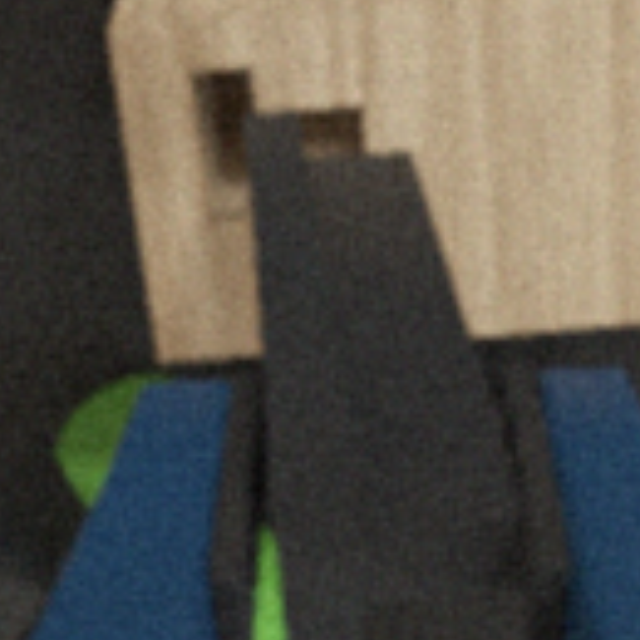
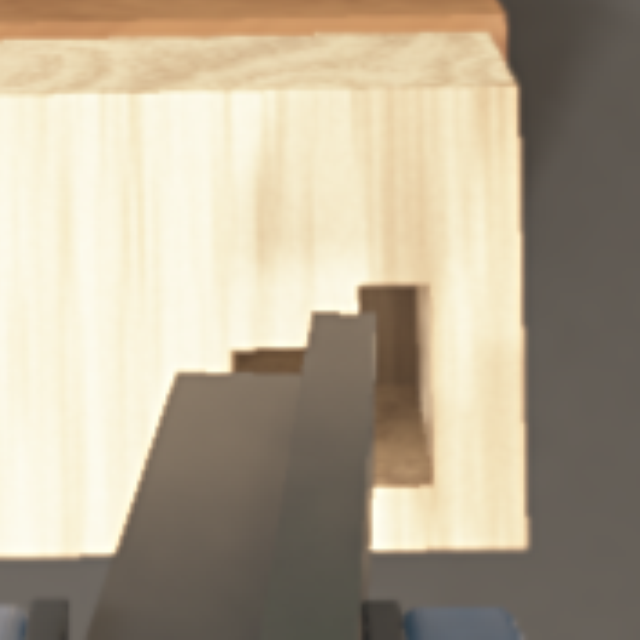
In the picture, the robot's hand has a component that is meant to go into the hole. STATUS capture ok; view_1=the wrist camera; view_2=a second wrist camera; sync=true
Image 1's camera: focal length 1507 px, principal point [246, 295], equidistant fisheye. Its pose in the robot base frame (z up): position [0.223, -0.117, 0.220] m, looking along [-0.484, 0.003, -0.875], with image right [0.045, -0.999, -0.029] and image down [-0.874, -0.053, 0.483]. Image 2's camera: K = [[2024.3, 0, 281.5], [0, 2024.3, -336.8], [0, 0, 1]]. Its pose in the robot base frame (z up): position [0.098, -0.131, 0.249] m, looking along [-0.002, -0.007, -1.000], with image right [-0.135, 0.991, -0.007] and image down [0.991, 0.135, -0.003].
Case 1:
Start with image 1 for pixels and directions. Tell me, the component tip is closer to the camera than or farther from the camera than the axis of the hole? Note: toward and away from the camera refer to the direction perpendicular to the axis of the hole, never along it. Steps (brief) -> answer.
Image 1: tip at [330, 182], hole at [282, 141]
Image 2: tip at [274, 409], hole at [331, 386]
Let g be the gap along the axis, d the offset away from image 1's camera, and s the offset to the right in image 1
s ≈ 5.0 mm
In image 1 it looks 4.1 mm out along the axis: 0.39 g + 0.92 d - 0.04 s = 4.1
In image 2 it looks 1.6 mm out along the axis: 0.33 g - 0.94 d - 0.1 s = 1.6
Solving: g = 8.9 mm, d = 0.9 mm
Final answer: Farther

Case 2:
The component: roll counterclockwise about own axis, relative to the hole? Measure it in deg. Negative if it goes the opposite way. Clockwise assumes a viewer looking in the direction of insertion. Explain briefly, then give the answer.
Across its tip, its midline runs from [249, 188] to [412, 176]
Matched to the hole, that would run from [249, 191] to [412, 173]
So it's rolled about 2° clockwise
Final answer: -2

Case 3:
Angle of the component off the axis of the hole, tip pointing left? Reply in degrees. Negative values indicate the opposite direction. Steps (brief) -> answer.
Tip at [330, 182]
50 mm back along its center line: [384, 462]
If it were straight, that would be at [344, 467]
The difference has a component of 39.2 px right
At about 13.62 px/mm, that's 39.2 / 13.62 = 2.9 mm
Its rear end leans asin(2.9 / 50) = 3° that way, so its tip points left
Final answer: 3

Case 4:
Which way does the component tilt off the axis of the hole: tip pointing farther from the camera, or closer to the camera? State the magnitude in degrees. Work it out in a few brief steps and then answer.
If it were straight, the component would be seen about 25° from end-on
It's seen about 25° from end-on
Its rear end leans 25 - 25 = 0°
Final answer: 0 deg

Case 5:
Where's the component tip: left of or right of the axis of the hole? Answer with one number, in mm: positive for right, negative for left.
5.0

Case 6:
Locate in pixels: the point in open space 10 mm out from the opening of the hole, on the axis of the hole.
[282, 180]

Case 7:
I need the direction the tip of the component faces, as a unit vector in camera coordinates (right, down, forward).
[-0.03, -0.48, 0.88]

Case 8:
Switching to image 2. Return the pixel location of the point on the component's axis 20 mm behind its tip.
[255, 509]

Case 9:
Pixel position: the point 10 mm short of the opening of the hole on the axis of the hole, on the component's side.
[333, 429]

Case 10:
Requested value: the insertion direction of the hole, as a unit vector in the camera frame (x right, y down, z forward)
[0.01, 0.00, 1.00]

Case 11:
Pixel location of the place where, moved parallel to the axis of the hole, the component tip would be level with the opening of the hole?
[275, 373]

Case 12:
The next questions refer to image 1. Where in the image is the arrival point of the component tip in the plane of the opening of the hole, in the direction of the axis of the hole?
[329, 148]
